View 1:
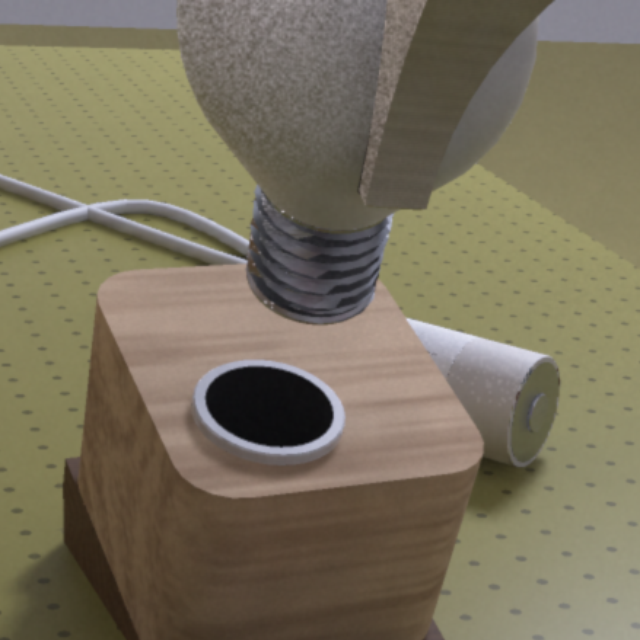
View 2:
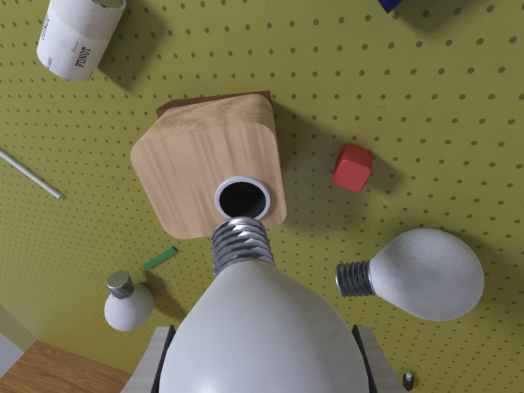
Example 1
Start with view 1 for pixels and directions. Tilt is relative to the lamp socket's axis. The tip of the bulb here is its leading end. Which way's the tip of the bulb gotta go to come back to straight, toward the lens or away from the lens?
Toward
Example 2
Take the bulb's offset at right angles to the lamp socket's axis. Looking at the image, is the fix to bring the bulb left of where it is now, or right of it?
The fix is to bring it left.
